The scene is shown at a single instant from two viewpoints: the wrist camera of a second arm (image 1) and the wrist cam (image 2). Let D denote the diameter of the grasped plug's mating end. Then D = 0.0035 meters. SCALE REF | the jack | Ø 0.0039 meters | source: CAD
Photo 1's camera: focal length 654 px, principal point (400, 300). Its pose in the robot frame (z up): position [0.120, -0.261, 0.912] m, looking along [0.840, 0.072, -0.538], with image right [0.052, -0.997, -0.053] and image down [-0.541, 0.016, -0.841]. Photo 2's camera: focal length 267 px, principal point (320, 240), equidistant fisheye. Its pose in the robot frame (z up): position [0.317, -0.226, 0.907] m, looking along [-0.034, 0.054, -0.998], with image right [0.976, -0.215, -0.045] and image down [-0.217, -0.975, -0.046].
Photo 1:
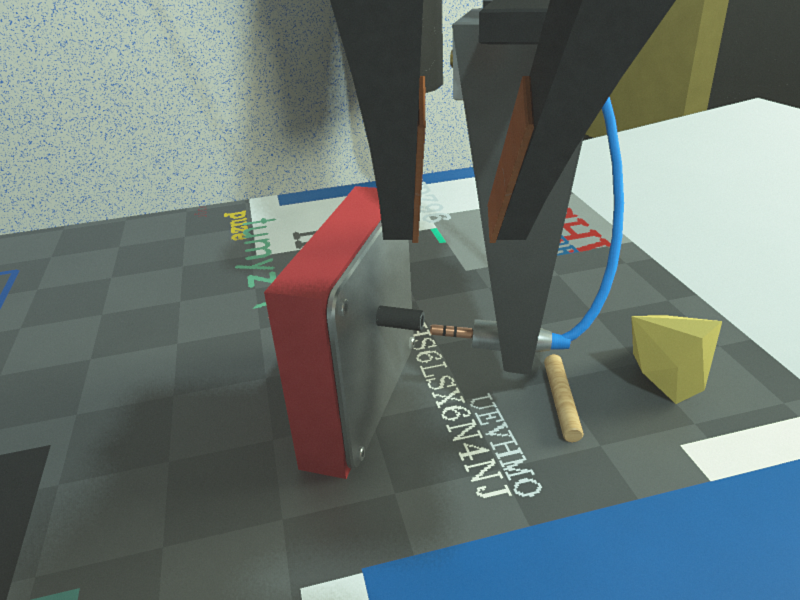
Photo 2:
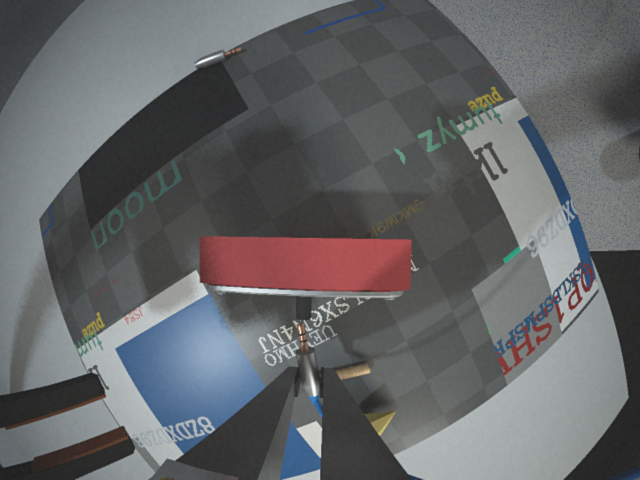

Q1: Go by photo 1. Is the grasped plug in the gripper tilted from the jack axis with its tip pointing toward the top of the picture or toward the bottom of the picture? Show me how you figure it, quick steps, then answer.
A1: Tip at (430, 329)
30 mm back along its center line: (522, 338)
If it were straight, that would be at (522, 340)
The difference has a component of 2.5 px toward the top of the picture
At about 3.12 px/mm, that's 2.5 / 3.12 = 0.8 mm
Its tail end leans asin(0.8 / 30) = 2° that way, so its tip points toward the bottom of the picture
=> down
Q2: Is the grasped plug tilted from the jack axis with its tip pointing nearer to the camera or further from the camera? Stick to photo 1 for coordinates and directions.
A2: nearer
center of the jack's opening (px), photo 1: (422, 320)
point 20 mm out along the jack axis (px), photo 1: (482, 328)
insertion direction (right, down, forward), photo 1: [-0.96, -0.11, 0.27]
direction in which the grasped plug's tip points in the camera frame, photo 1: [-0.99, -0.09, 0.09]
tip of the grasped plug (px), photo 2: (300, 324)
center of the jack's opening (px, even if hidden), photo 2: (303, 318)
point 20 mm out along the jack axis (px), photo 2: (303, 359)
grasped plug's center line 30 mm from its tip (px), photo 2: (310, 378)
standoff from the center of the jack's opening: 3.1 mm
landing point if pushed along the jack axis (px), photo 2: (300, 317)
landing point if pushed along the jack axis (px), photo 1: (421, 328)
